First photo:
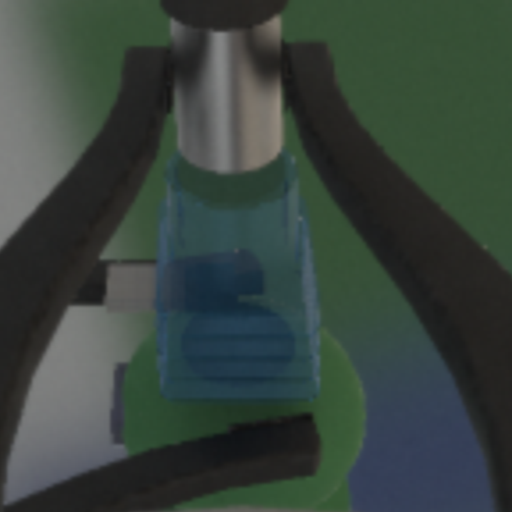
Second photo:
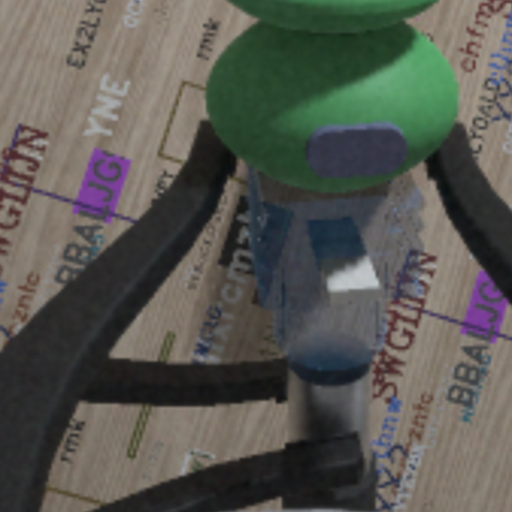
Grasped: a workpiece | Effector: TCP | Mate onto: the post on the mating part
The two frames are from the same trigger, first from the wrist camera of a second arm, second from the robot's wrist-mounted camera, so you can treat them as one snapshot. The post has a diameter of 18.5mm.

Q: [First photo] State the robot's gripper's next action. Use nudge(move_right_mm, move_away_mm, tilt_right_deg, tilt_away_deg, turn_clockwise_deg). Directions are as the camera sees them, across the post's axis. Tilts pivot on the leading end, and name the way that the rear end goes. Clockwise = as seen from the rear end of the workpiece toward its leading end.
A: nudge(0.0, 0.0, 0, 0, 0)
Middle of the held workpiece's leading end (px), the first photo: (231, 168)
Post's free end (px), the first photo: (229, 141)
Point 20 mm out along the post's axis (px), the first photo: (233, 232)
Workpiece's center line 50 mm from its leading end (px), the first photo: (239, 380)
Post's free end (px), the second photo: (329, 357)
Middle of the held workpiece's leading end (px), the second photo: (329, 334)
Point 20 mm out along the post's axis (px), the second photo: (330, 277)
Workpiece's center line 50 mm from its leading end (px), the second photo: (331, 121)
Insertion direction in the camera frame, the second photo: [0.01, 0.95, 0.31]
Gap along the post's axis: 5.9 mm
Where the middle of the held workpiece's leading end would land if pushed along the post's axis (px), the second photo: (329, 357)
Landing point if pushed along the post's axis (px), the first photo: (229, 141)
